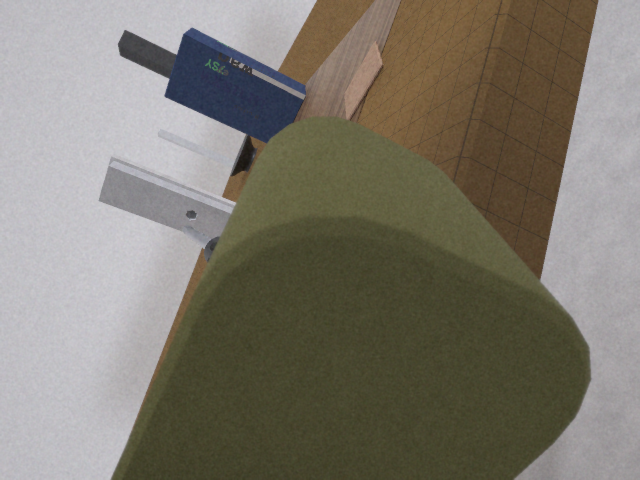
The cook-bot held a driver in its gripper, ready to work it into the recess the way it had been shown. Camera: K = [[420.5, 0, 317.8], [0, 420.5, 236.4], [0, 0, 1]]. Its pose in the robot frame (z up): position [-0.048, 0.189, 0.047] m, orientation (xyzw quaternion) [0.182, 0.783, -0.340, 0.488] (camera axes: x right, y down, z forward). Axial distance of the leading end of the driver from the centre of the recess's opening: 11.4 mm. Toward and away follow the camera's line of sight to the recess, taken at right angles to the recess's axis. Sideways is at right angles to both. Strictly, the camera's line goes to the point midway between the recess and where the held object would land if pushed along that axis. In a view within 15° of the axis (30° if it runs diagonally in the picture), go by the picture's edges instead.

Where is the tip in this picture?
[187, 230]
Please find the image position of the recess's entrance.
[191, 215]
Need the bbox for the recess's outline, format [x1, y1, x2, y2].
[186, 210, 196, 219]
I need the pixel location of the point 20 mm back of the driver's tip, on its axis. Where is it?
[195, 235]
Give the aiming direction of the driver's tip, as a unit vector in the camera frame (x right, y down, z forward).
[-0.48, -0.15, 0.87]
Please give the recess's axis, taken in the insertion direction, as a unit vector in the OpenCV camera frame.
[-0.09, -0.48, 0.87]
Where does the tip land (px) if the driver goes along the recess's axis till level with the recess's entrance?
[190, 220]
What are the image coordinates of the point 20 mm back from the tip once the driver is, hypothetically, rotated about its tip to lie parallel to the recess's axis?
[179, 249]
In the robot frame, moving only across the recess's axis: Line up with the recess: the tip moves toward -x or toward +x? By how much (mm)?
2.8 mm -x
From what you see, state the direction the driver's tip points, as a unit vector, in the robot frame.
[0.68, -0.70, 0.22]
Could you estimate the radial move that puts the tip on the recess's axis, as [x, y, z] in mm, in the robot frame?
[-2.8, -0.9, 0.7]
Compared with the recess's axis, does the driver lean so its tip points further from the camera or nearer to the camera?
further
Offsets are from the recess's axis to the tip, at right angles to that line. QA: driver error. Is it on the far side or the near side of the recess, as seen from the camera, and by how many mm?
Far side, 2.9 mm
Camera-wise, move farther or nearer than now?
Nearer
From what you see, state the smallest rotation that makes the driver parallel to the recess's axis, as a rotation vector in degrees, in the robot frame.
[13, 4, -26]
